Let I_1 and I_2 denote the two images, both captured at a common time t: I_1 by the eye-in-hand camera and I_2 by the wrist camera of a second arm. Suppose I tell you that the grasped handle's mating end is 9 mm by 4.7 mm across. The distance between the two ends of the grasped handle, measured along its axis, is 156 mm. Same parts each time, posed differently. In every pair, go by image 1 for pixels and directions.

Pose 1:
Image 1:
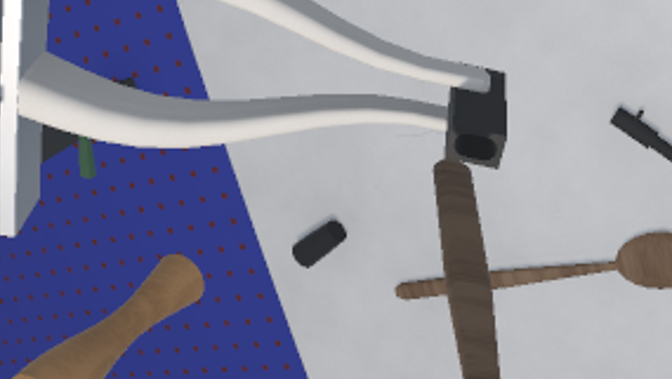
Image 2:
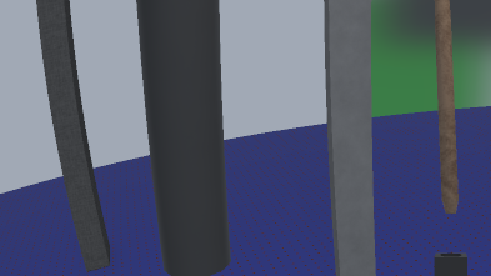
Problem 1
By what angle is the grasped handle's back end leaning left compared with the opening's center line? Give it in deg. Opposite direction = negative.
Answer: -5
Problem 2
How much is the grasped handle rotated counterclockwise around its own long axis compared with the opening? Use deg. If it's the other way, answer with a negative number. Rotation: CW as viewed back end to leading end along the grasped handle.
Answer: -1
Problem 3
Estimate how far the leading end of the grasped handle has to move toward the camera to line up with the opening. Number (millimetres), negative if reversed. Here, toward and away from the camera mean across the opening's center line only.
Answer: -1.2
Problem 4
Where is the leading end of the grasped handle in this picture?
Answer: [451, 164]
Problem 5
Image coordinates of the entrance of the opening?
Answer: [475, 147]

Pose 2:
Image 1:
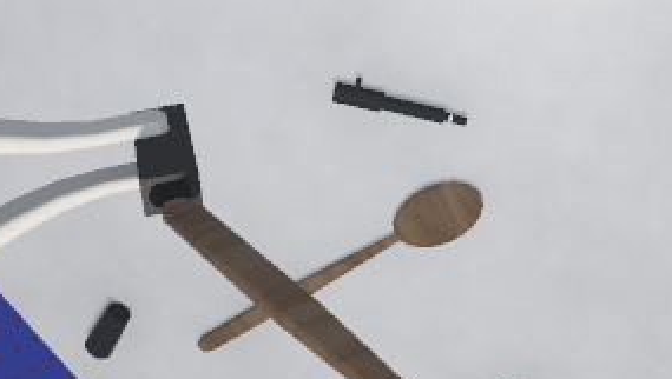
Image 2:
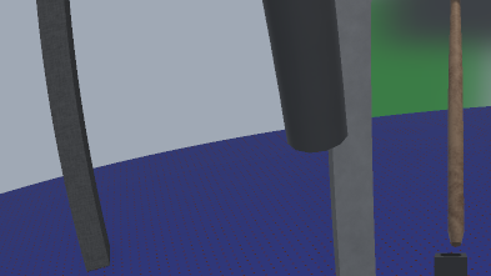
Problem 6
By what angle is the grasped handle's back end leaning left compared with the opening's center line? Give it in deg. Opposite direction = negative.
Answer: -19
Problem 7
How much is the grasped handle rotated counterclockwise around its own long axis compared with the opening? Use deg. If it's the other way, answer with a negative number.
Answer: 0
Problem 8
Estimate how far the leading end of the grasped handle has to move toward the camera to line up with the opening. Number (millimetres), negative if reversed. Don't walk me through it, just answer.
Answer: 1.6
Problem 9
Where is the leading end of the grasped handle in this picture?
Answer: [173, 205]
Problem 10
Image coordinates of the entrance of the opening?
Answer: [171, 193]

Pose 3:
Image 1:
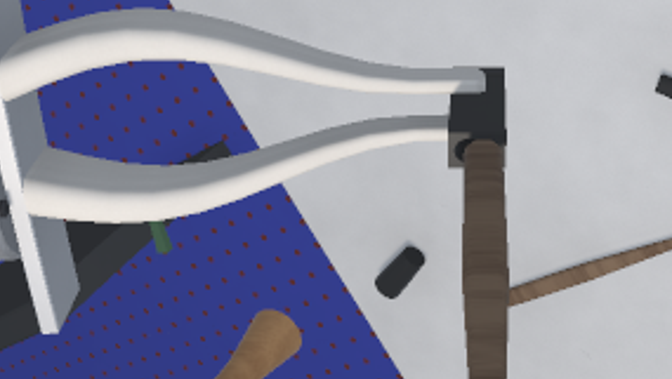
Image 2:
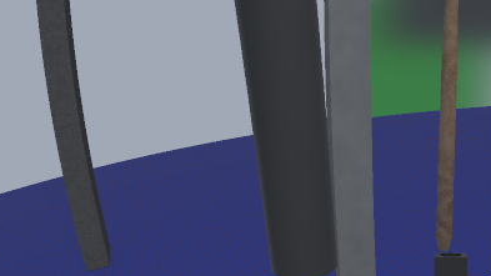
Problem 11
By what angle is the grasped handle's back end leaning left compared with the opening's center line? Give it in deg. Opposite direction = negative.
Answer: -1
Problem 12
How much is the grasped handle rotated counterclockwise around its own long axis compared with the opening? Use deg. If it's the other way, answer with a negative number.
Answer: 0
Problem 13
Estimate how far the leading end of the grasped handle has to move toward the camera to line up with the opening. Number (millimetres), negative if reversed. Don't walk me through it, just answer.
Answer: -2.1
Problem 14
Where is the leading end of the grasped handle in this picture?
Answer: [483, 145]
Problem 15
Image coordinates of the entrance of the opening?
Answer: [477, 150]

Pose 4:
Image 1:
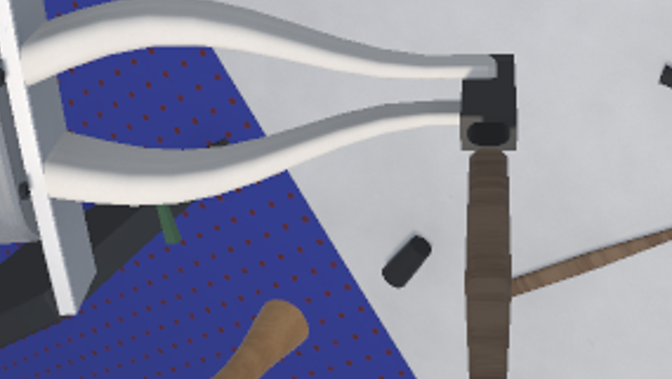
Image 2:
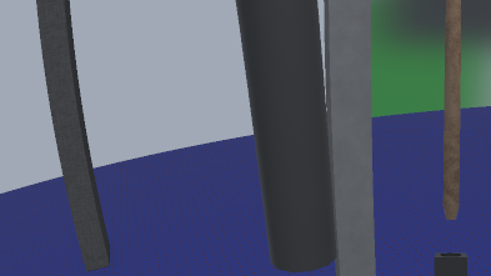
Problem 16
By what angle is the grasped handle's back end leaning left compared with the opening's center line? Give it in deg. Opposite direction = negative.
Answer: 0
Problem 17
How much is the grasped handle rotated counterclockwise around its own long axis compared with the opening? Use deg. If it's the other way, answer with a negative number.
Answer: 0
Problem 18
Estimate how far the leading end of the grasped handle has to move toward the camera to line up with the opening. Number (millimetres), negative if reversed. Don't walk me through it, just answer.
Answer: 0.0
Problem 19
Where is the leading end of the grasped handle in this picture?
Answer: [488, 152]
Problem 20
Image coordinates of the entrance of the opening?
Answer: [488, 133]
